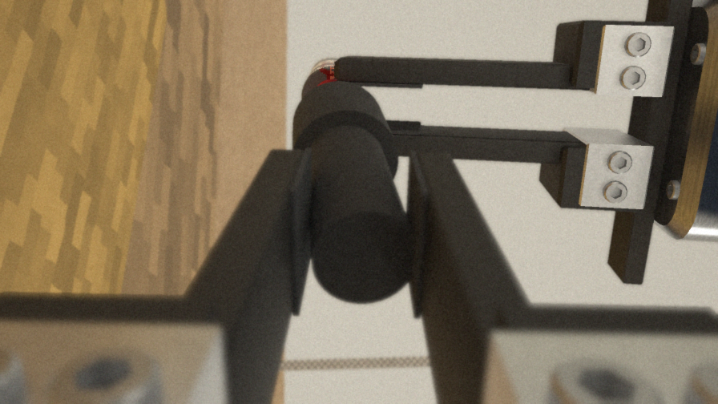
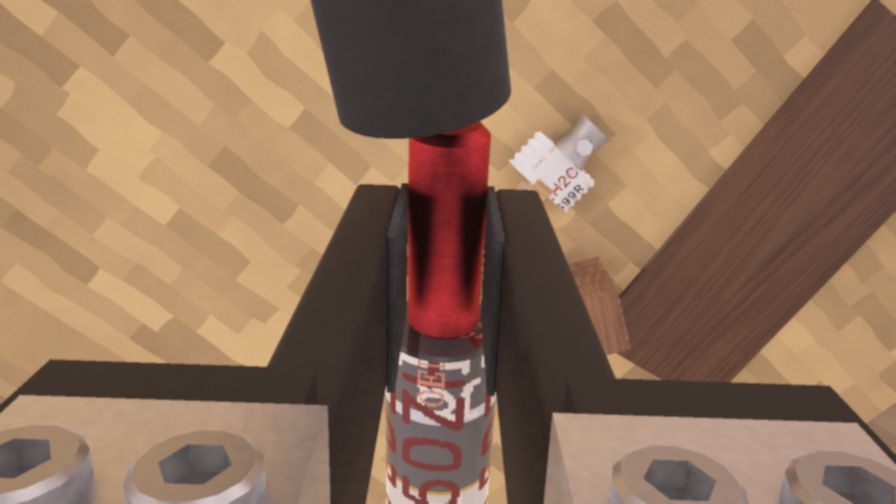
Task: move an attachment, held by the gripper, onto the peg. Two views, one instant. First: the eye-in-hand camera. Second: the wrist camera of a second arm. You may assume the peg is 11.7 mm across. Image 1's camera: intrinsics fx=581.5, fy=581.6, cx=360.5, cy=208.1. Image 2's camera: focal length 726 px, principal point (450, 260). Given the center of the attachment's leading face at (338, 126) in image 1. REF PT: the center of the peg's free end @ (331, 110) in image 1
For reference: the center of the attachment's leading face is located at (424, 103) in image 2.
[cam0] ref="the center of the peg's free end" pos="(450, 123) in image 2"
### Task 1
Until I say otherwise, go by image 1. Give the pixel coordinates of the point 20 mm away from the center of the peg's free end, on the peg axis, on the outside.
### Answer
(331, 121)
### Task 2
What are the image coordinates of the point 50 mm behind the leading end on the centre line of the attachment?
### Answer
(356, 213)
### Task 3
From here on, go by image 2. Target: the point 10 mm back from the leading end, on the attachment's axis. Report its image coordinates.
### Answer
(412, 29)
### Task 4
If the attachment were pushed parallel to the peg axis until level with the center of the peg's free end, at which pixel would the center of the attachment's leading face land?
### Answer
(424, 126)
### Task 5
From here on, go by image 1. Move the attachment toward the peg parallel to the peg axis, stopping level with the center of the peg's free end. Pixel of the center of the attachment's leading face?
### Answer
(338, 124)
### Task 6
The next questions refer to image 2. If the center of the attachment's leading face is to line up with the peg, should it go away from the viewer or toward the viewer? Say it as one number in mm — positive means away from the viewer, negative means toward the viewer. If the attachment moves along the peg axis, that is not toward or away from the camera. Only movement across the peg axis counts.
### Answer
2
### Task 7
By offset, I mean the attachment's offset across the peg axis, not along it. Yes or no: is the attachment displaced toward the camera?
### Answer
Yes
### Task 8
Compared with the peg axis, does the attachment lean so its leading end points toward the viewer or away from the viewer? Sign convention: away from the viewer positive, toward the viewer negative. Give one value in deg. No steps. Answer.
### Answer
3
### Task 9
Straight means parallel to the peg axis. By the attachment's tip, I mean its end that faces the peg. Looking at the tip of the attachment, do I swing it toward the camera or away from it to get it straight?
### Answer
Toward
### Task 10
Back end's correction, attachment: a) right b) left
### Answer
a
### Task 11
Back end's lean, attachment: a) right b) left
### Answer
b
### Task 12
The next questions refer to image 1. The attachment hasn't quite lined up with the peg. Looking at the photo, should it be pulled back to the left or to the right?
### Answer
It should be pulled back to the left.
